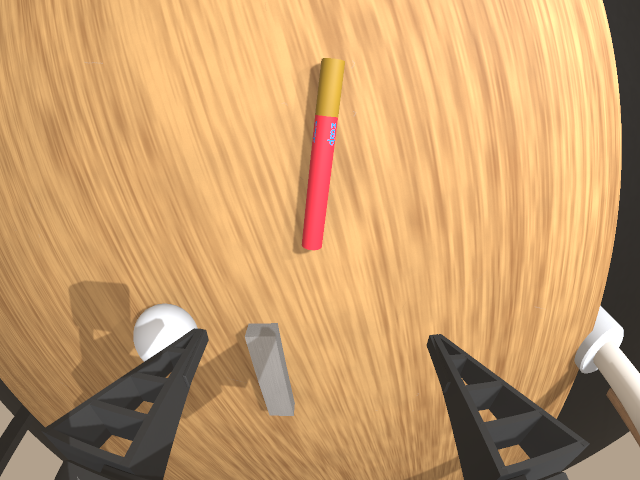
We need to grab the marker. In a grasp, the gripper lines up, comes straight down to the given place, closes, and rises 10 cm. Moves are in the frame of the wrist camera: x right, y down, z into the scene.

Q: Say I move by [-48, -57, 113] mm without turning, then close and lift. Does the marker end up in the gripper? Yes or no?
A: No

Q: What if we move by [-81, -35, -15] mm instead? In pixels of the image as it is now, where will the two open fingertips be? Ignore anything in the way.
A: [49, 252] and [226, 262]

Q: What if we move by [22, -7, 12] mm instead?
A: [261, 314] and [463, 314]

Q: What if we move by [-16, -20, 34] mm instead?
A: [200, 280] and [379, 285]

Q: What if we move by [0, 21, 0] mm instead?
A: [211, 378] and [423, 383]
